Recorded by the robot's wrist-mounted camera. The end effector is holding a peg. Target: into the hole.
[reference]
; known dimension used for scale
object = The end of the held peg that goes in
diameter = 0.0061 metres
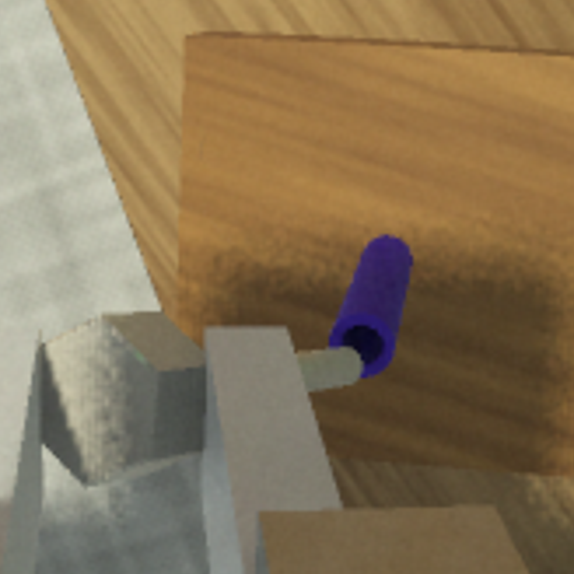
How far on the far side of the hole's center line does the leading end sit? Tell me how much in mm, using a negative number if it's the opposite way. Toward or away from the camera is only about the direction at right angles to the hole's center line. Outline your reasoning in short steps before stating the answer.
Leading end at [345, 366], hole at [361, 345]
Gap along the axis ≈ 1.4 mm
Pushed straight in, it lands at [346, 363]
Its miss has a component of 21.6 px farther from the camera
Scale that way ≈ 6.03 px/mm
Offset = 21.6 / 6.03 = 3.6 mm
=> 3.6

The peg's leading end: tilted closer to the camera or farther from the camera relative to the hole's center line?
Farther

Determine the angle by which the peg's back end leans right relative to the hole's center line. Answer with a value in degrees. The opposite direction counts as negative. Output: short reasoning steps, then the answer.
Leading end at [345, 366]
50 mm back along its center line: [163, 392]
If it were straight, that would be at [307, 479]
The difference has a component of 165.9 px left
At about 7.95 px/mm, that's 165.9 / 7.95 = 20.9 mm
Its back end leans asin(20.9 / 50) = 25° that way, so its leading end points right
=> -25

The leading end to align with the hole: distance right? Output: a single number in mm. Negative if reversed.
1.5

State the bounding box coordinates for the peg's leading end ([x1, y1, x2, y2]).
[328, 346, 362, 385]

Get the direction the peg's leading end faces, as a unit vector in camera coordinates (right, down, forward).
[0.60, 0.01, 0.80]

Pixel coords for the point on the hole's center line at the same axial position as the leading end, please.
[360, 348]
